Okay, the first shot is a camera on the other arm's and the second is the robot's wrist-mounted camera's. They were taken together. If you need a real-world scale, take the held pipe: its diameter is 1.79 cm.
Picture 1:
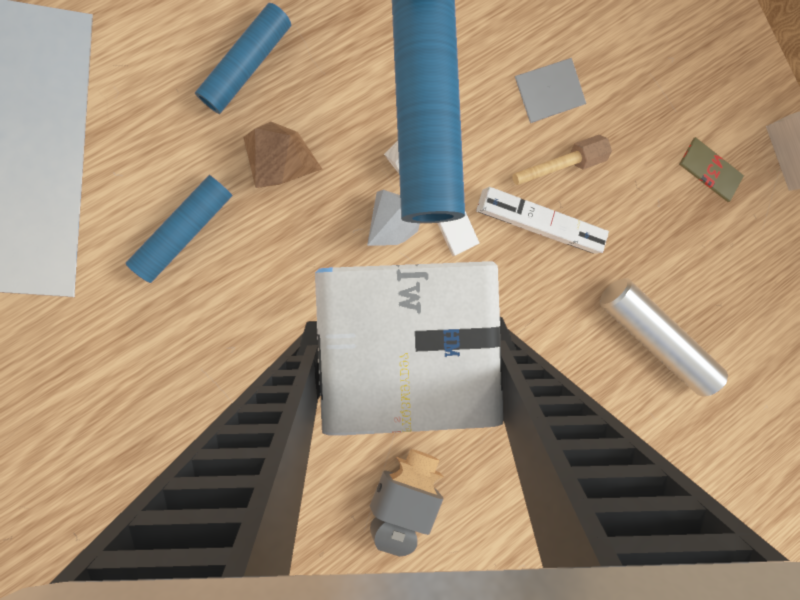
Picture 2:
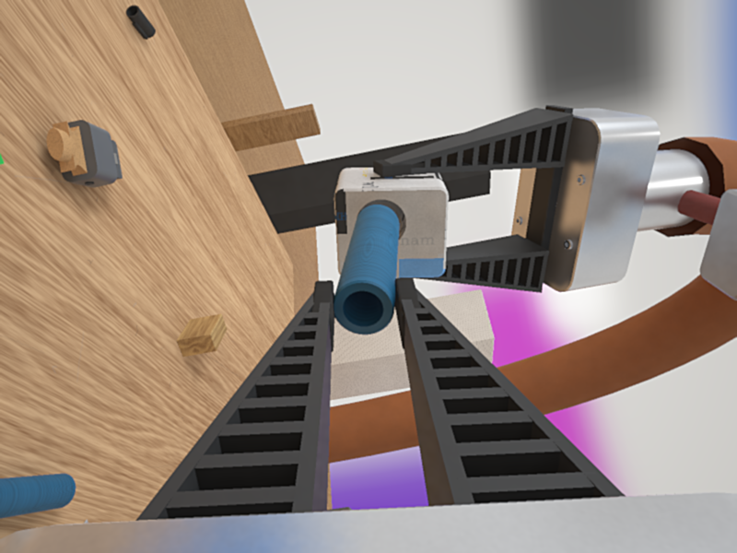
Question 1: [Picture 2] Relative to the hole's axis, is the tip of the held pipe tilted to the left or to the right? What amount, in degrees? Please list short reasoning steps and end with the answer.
Tip at (377, 225)
50 mm back along its center line: (368, 278)
If it were straight, that would be at (377, 278)
The difference has a component of 9.3 px to the left
At about 3.12 px/mm, that's 9.3 / 3.12 = 3.0 mm
Its tail end leans asin(3.0 / 50) = 3° that way, so its tip points to the right
So: right, 3°
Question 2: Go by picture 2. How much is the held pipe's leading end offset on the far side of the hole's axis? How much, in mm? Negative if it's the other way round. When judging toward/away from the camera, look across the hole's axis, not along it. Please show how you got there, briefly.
Picture 2: tip at (377, 225), hole at (381, 223)
Picture 1: tip at (433, 217), hole at (420, 268)
Let g be the gap along the axis, d the offset away from picture 2's camera, and s the offset to the right in picture 2
s ≈ -1.6 mm
In picture 2 it looks 0.7 mm out along the axis: 0.33 g + 0.94 d + 0.01 s = 0.7
In picture 1 it looks 14.0 mm out along the axis: 1.0 g + 0.04 s = 14.0
Solving: g = 14.1 mm, d = -4.2 mm
So: -4.2
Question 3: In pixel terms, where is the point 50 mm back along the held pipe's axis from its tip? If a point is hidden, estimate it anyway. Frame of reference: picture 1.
(425, 41)
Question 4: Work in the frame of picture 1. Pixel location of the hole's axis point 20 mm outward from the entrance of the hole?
(417, 195)
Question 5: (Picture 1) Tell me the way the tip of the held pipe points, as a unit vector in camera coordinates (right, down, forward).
[0.04, 1.00, -0.04]
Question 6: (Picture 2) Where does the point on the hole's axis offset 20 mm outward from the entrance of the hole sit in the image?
(381, 240)
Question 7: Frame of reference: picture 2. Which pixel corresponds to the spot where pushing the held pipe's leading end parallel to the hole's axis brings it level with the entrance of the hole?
(377, 214)
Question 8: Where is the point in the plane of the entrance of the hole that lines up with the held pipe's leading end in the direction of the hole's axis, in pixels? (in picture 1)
(435, 268)
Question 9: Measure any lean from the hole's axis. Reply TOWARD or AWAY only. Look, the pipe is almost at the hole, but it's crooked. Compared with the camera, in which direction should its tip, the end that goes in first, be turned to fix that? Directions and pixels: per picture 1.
AWAY
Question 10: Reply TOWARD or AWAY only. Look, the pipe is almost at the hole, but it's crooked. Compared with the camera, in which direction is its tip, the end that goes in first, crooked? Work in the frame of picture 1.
TOWARD
